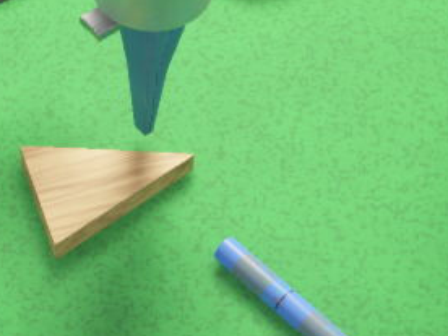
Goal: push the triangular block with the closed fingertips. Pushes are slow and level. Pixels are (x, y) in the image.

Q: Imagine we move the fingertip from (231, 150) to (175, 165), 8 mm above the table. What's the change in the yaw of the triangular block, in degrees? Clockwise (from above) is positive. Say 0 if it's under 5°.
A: 0
